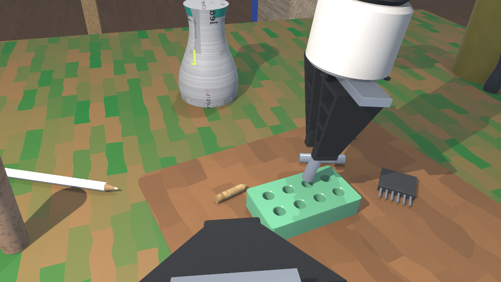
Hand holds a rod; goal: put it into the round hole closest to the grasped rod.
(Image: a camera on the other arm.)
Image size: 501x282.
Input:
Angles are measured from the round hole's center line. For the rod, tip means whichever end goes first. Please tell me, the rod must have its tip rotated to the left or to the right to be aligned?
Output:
To the right.

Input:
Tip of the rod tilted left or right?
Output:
Left
